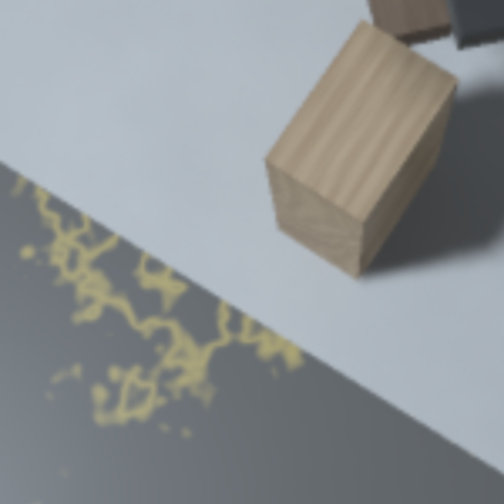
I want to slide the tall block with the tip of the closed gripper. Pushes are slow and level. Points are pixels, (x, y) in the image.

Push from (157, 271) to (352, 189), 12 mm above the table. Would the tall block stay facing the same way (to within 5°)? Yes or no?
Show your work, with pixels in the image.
In the image, it goes mostly right.
The center of mass is at (359, 161). Projected to the push's height, it's at (357, 188).
The push's line passes through the center of mass.
Pushing right, through the center of mass, slides it with almost no turn.
Answer: Yes
